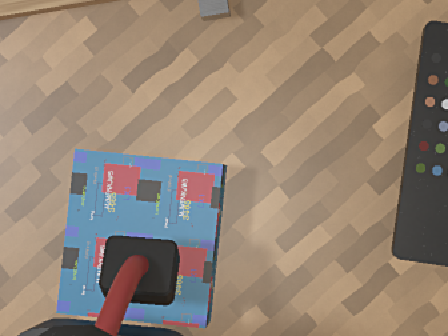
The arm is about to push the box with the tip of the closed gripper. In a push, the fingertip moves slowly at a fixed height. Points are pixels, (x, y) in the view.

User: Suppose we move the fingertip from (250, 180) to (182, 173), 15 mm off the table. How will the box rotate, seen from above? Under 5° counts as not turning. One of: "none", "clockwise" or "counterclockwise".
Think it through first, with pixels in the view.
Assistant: In the view, it goes mostly left.
The center of mass is at (144, 236).
The push's line passes above the center of mass.
Pushing left, above the center of mass, turns it counterclockwise.
Answer: counterclockwise
